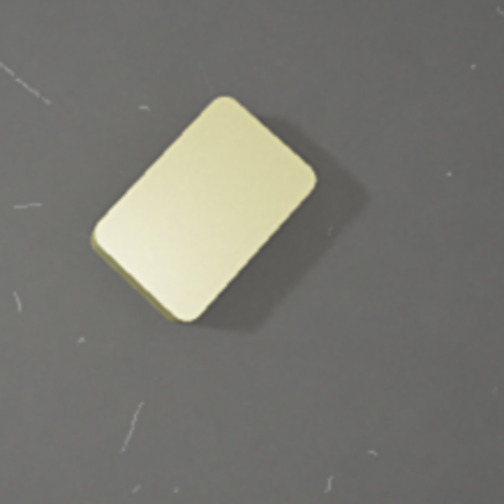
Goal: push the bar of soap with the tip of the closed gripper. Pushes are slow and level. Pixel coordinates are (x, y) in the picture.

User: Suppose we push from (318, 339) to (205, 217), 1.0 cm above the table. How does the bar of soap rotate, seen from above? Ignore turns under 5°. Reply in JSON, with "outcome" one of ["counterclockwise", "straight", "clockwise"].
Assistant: {"outcome": "straight"}
